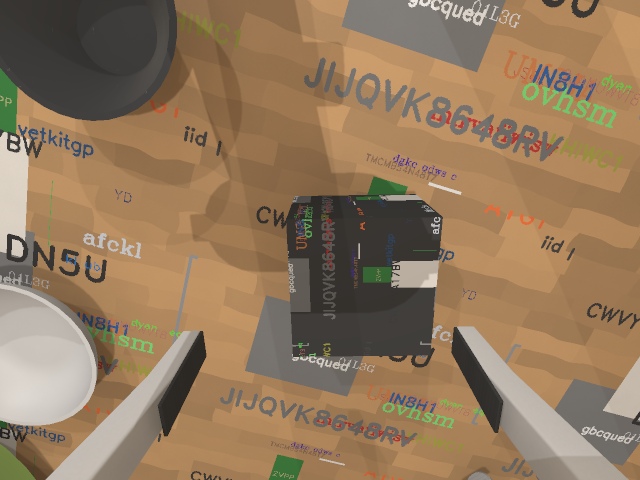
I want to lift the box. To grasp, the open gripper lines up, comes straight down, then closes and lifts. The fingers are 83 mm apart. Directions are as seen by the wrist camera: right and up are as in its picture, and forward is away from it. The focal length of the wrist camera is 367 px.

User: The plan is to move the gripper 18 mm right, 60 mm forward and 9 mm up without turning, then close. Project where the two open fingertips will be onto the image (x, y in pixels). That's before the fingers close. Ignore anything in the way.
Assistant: [279, 292] and [445, 289]

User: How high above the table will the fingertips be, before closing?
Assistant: 56 mm

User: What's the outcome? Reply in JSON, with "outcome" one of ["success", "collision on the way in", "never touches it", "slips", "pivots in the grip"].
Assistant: {"outcome": "never touches it"}

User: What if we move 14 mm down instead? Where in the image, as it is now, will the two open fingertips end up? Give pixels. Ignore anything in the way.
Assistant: [205, 384] and [452, 381]

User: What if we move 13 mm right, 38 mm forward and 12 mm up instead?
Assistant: [261, 290] and [450, 287]

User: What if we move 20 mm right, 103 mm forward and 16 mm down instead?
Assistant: [288, 322] and [423, 320]

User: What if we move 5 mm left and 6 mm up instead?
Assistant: [189, 324] and [436, 320]
